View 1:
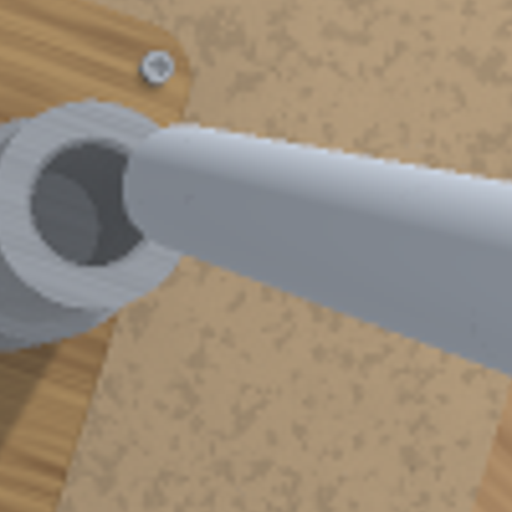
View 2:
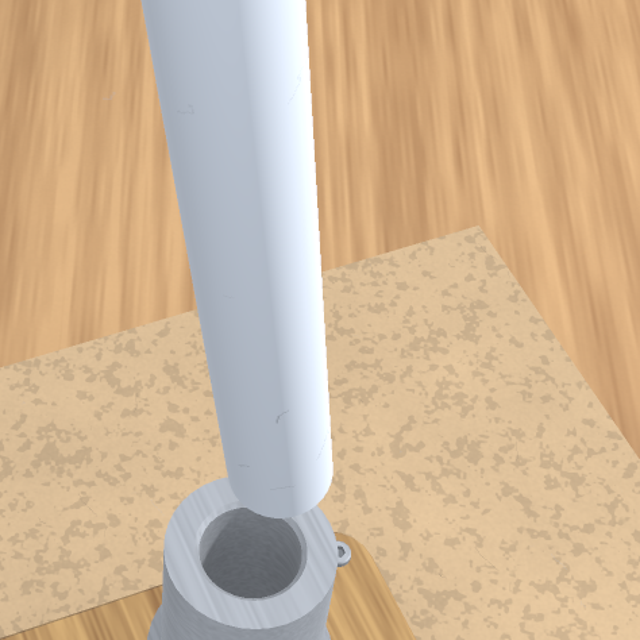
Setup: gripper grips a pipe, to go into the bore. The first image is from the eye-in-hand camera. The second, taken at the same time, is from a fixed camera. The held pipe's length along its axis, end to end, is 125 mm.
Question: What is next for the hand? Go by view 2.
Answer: Tilt the pipe's rear end 6° right and 8° farther from the camera, pivoting on its tip. Move the pipe 2.4 mm left and 3.0 mm farther from the camera. Then slide it straight in.
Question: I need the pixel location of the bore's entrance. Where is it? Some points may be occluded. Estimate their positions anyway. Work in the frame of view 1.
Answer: (93, 204)
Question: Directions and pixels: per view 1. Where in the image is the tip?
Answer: (182, 187)
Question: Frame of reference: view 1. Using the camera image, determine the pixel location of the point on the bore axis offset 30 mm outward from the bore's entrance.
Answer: (159, 173)
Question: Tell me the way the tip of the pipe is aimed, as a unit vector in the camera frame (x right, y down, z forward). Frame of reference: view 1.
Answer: [-0.16, -0.14, 0.98]
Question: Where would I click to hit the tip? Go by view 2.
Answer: (279, 469)
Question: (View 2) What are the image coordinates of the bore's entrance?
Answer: (250, 549)
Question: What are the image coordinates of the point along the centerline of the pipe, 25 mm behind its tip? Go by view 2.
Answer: (267, 364)
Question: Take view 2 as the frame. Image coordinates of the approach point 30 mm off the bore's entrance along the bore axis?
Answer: (265, 416)
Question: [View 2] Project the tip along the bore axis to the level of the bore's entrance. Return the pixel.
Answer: (266, 572)
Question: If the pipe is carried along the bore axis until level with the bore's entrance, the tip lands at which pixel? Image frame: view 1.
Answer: (127, 211)
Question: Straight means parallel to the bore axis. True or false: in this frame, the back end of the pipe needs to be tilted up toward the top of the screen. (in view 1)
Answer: True
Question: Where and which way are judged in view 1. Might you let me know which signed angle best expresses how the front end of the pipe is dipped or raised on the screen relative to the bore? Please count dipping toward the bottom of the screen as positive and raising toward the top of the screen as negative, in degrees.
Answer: -10°
